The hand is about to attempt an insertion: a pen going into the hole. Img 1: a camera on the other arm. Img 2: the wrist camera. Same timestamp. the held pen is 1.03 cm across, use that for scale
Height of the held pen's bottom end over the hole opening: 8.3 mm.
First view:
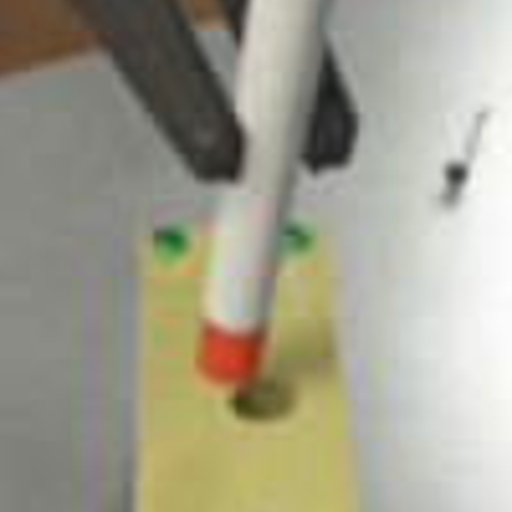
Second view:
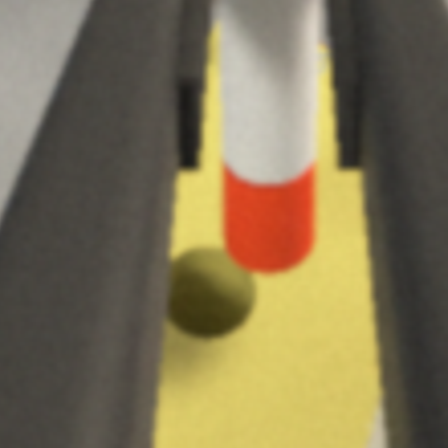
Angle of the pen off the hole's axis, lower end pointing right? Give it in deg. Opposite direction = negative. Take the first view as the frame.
-7.9
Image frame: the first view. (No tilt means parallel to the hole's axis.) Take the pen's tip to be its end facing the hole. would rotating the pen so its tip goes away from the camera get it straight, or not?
no
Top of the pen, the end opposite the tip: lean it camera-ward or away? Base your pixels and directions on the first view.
Away
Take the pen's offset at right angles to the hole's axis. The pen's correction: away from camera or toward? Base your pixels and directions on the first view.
Away from the camera.
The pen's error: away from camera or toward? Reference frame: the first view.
Toward the camera.
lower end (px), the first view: [226, 368]
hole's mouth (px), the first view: [263, 401]
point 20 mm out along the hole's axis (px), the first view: [264, 299]
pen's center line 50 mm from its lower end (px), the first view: [275, 96]
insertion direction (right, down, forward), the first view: [0.04, 0.69, 0.73]
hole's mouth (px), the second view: [207, 290]
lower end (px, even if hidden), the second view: [269, 243]
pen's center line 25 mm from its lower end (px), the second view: [268, 49]
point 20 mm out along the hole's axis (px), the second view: [222, 161]
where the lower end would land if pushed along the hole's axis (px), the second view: [262, 294]
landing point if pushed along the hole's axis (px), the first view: [226, 409]
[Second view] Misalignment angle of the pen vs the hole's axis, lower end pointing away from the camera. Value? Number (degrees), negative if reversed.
-6.9
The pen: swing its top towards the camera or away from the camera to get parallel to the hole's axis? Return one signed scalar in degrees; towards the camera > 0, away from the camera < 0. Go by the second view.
6.9
